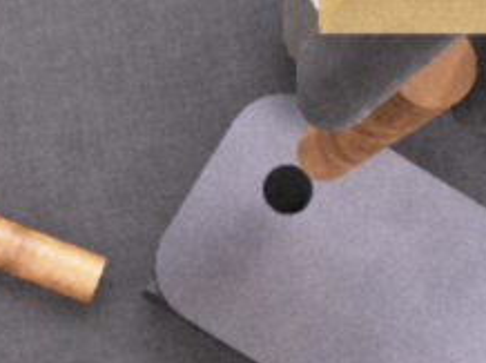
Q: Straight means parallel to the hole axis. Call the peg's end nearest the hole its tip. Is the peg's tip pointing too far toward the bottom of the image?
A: No
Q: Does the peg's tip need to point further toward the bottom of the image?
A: Yes
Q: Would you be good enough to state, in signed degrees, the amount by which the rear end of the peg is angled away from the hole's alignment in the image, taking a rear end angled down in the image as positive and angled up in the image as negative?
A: +4°
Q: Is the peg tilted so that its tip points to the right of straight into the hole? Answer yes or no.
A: yes
